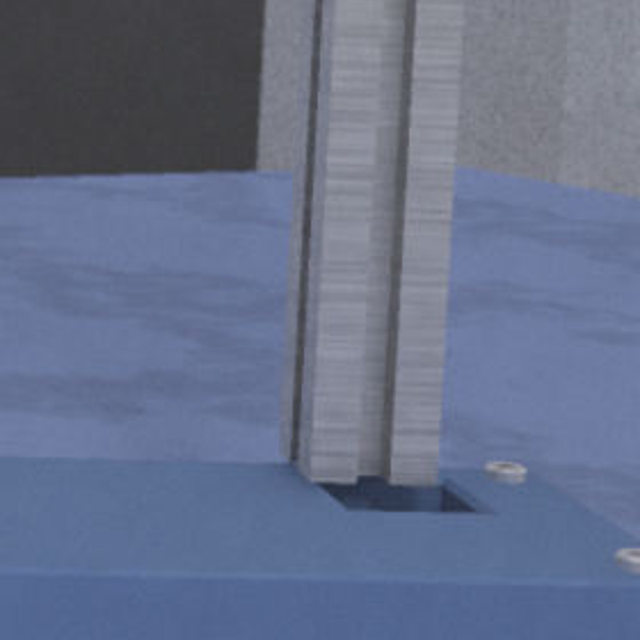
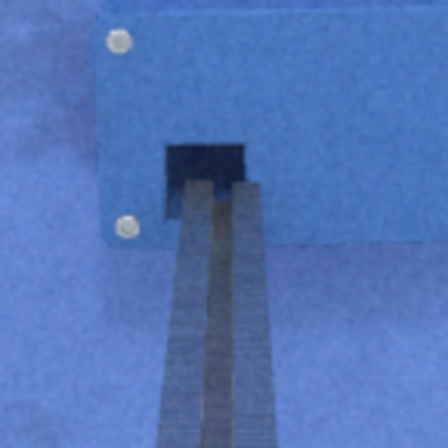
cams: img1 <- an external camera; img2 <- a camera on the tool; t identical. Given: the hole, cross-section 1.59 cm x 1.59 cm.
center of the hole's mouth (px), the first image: (399, 492)
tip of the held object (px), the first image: (355, 468)
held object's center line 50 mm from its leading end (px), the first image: (378, 52)
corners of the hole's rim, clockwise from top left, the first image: (312, 474), (442, 477), (489, 512), (353, 508)
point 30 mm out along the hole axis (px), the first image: (412, 238)
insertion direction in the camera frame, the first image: [-0.04, 1.00, 0.05]
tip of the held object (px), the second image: (222, 216)
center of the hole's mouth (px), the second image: (205, 184)
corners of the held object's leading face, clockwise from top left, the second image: (185, 180), (260, 181), (258, 251), (184, 250)
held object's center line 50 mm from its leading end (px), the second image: (219, 339)
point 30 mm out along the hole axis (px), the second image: (201, 246)
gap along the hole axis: 1 mm
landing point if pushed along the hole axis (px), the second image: (222, 214)
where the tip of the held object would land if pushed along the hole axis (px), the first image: (355, 478)
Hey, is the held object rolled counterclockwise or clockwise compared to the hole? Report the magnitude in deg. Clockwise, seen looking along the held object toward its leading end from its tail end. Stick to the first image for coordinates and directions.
clockwise, 2°
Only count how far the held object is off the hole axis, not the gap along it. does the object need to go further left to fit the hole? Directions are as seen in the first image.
no
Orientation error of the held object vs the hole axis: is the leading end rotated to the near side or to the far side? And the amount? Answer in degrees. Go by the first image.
0°
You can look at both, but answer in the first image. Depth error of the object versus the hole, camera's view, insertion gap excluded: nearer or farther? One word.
farther
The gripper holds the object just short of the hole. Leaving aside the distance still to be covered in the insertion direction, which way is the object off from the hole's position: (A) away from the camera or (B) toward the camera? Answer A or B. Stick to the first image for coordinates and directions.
A
